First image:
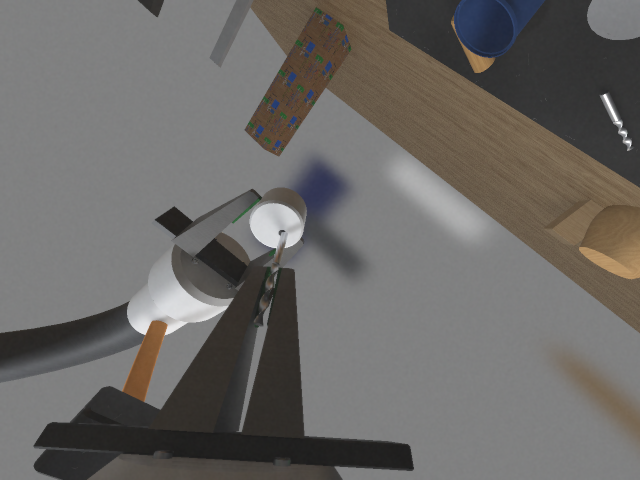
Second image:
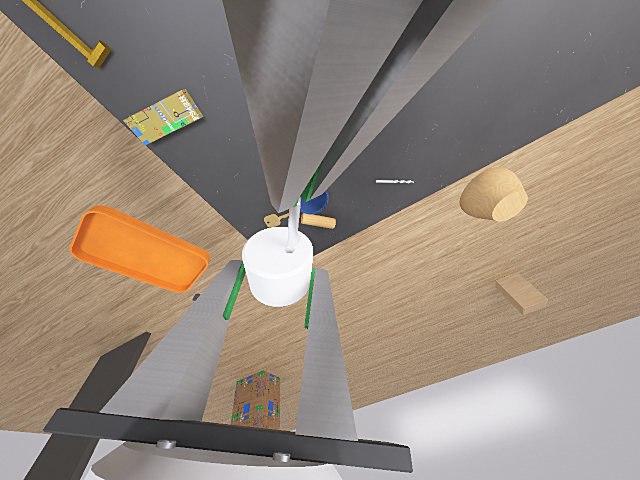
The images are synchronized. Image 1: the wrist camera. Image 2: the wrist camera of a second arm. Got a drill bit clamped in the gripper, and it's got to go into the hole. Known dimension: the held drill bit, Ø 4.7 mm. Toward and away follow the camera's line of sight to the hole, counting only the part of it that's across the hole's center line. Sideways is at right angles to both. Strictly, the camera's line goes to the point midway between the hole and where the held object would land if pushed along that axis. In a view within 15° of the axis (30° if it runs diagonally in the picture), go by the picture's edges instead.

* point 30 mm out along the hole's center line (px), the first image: [273, 259]
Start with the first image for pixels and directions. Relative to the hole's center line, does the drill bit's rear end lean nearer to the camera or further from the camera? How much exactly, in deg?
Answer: 7° further
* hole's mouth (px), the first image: [282, 233]
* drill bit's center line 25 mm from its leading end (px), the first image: [277, 259]
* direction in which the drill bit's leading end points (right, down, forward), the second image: [-0.15, 0.64, 0.76]
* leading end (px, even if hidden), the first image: [284, 234]
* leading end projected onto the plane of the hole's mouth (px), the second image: [291, 247]
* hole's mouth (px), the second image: [289, 249]
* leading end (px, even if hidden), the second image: [291, 244]
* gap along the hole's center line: 2.1 mm
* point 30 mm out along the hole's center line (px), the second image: [288, 201]
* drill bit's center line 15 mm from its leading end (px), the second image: [293, 224]
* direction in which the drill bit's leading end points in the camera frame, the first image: [0.05, -0.62, 0.78]
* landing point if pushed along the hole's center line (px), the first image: [285, 232]
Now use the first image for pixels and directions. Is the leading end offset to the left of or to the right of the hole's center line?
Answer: right
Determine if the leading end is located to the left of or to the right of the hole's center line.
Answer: right
